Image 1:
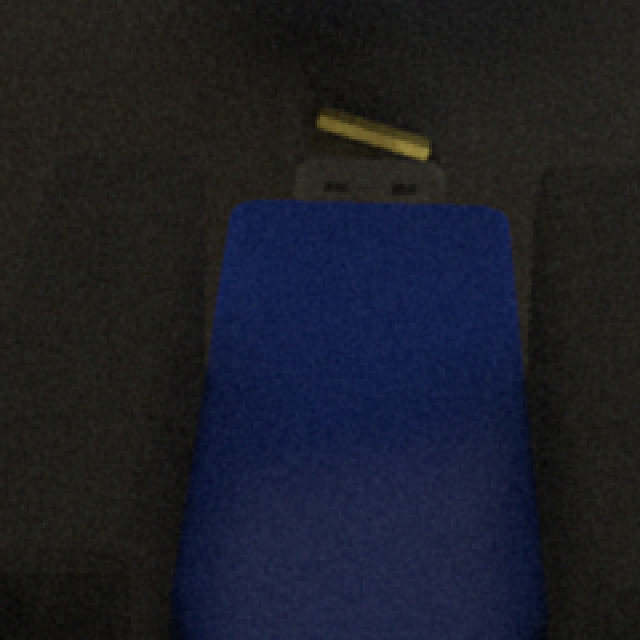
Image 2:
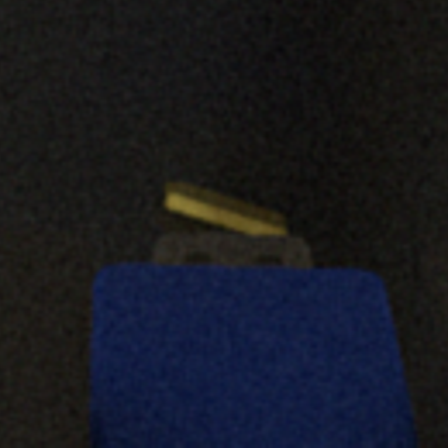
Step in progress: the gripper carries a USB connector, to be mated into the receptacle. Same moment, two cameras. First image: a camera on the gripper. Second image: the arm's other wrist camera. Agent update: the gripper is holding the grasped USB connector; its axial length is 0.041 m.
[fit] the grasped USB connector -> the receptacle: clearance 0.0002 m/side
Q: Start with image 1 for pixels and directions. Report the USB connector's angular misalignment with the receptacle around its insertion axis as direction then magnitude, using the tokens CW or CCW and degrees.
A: CCW 17
